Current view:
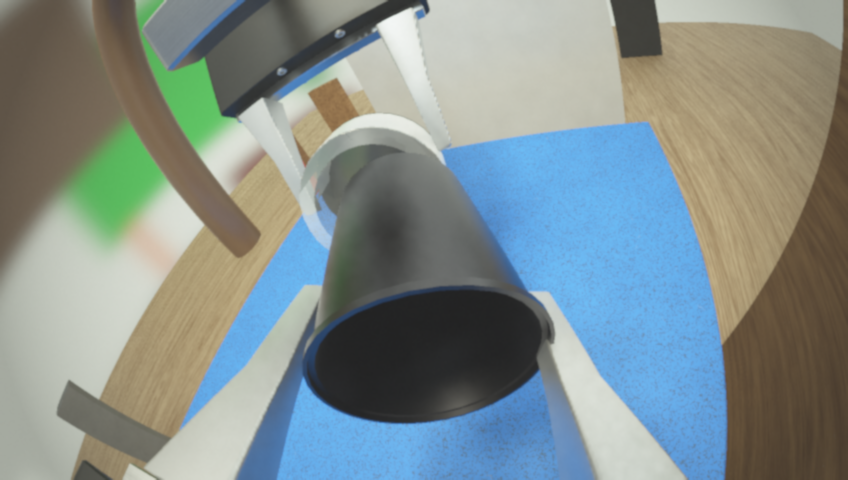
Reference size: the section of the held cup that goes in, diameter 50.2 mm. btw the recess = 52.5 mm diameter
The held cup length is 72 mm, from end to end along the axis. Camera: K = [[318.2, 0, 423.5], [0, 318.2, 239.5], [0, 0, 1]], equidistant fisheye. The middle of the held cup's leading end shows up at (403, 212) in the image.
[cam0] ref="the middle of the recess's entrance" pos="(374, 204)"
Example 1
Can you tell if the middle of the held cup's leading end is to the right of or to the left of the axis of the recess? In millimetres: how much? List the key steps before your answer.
Leading end at (403, 212), recess at (374, 204)
Gap along the axis ≈ 8.3 mm
Pushed straight in, it lands at (403, 203)
Its miss has a component of 28.8 px right
Scale that way ≈ 2.39 px/mm
Offset = 28.8 / 2.39 = 12.1 mm
So: 12.1 mm right
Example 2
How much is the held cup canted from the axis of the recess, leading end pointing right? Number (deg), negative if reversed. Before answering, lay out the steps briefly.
Leading end at (403, 212)
50 mm back along its center line: (420, 307)
If it were straight, that would be at (401, 300)
The difference has a component of 20.6 px right
At about 3.72 px/mm, that's 20.6 / 3.72 = 5.5 mm
Its back end leans asin(5.5 / 50) = 6° that way, so its leading end points left
So: -6
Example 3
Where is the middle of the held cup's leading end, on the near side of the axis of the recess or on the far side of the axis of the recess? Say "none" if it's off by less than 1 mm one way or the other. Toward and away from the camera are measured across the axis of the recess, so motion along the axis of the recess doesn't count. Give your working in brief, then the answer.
Leading end at (403, 212), recess at (374, 204)
Gap along the axis ≈ 8.3 mm
Pushed straight in, it lands at (403, 203)
Its miss has a component of 4.7 px to the near side
Scale that way ≈ 2.14 px/mm
Offset = 4.7 / 2.14 = 2.2 mm
So: Near side
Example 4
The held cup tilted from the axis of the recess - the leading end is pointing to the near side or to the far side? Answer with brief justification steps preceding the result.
If it were straight, the held cup would be seen about 28° from end-on
It's seen about 31° from end-on
Its back end leans 31 - 28 = 3° to the far side, so its leading end points to the near side
So: Near side
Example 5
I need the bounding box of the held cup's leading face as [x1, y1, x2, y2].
[339, 152, 465, 261]
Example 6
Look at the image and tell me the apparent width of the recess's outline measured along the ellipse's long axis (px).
123
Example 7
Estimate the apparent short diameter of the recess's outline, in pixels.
110
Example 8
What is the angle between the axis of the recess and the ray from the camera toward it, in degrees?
27
